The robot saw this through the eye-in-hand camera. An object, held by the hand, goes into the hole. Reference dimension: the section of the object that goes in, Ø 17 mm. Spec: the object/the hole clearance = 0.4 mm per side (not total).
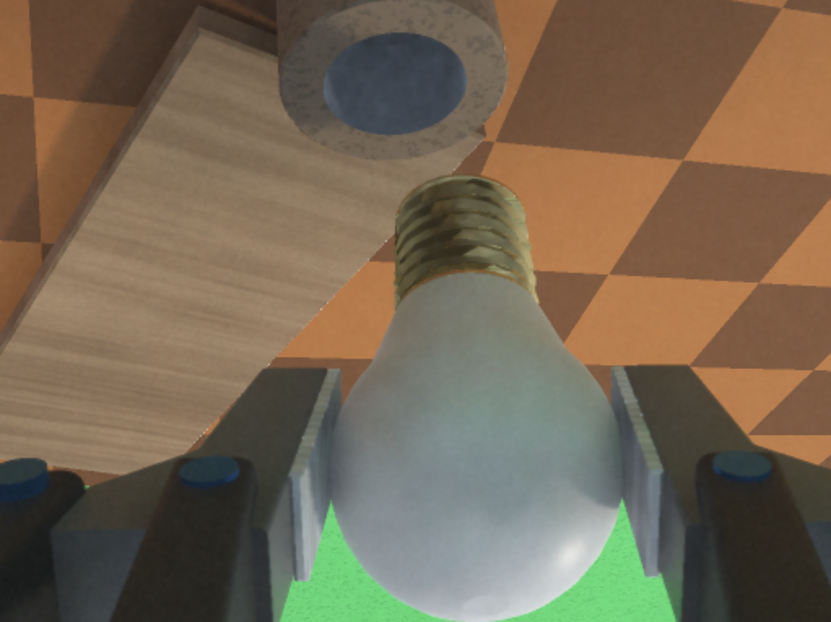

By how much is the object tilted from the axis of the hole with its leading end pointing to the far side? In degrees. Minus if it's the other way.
8
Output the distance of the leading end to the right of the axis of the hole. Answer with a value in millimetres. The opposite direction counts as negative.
5.6
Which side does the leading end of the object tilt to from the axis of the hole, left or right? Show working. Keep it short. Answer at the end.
Leading end at [460, 218]
50 mm back along its center line: [485, 598]
If it were straight, that would be at [525, 620]
The difference has a component of 36.9 px left
At about 10.53 px/mm, that's 36.9 / 10.53 = 3.5 mm
Its tail end leans asin(3.5 / 50) = 4° that way, so its leading end points right
Final answer: Right
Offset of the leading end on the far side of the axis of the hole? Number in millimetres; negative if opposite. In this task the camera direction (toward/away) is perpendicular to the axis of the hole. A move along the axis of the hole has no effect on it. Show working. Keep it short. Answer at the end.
Leading end at [460, 218], hole at [395, 86]
Gap along the axis ≈ 12.6 mm
Pushed straight in, it lands at [448, 145]
Its miss has a component of 65.0 px to the far side
Scale that way ≈ 5.34 px/mm
Offset = 65.0 / 5.34 = 12.2 mm
Final answer: 12.2
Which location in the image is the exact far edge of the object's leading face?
[464, 259]
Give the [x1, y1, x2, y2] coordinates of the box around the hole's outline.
[323, 32, 466, 135]
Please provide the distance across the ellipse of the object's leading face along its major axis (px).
122 px
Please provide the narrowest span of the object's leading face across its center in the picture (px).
86 px
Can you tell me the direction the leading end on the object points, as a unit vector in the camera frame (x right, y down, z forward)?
[-0.07, -0.71, 0.70]
